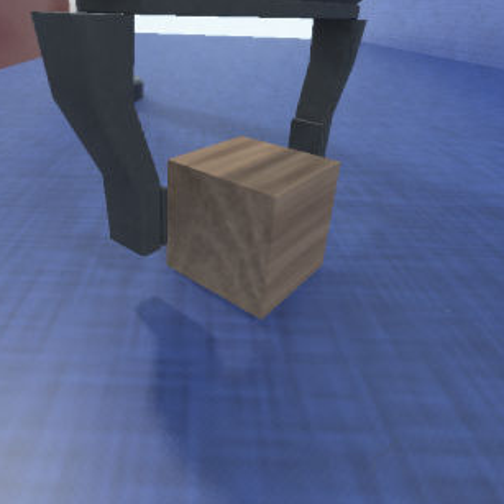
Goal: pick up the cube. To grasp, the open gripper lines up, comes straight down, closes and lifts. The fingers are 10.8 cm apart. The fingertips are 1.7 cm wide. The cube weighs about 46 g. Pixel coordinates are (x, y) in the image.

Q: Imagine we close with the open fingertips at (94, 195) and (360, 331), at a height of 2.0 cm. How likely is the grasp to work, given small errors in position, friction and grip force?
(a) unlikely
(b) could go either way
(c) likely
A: b
